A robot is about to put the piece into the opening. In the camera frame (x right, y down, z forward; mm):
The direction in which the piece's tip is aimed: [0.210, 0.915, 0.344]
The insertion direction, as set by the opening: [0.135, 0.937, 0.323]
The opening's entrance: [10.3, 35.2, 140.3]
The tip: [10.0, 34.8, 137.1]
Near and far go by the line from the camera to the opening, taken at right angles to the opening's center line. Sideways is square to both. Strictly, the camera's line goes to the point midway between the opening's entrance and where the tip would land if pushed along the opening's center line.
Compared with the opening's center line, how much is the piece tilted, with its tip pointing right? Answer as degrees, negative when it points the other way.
+4

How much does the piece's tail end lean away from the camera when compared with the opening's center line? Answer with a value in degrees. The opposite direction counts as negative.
-2

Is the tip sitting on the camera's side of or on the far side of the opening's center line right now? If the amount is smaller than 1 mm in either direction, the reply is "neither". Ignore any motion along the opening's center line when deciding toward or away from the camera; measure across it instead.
Camera's side
